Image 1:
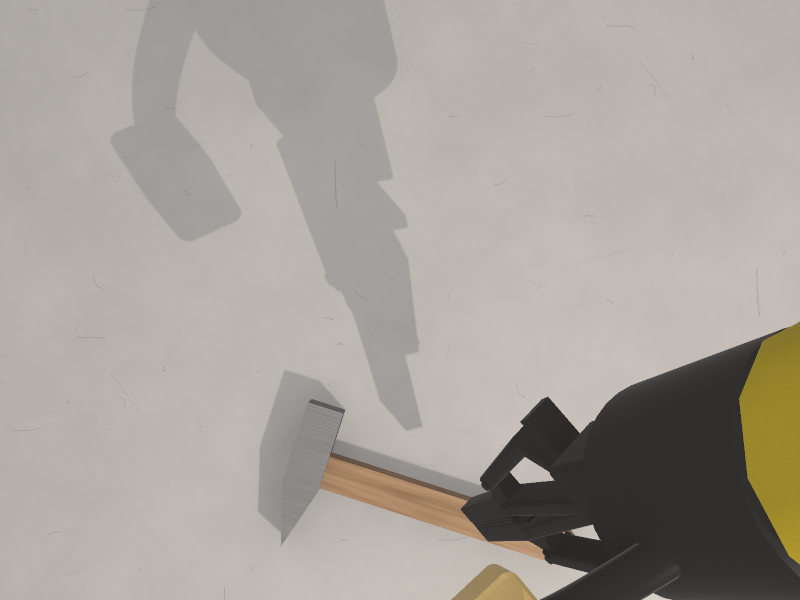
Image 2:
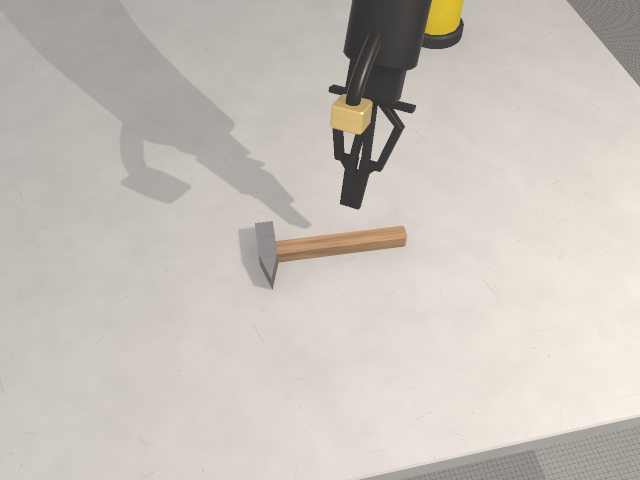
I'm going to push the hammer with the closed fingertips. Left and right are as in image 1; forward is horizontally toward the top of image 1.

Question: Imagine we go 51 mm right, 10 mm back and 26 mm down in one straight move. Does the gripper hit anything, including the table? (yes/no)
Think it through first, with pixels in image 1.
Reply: Path of the gripper's tip: (480, 519) to (569, 526)
Height above the table: 60 mm to 34 mm
Nothing is in the way.
Answer: no
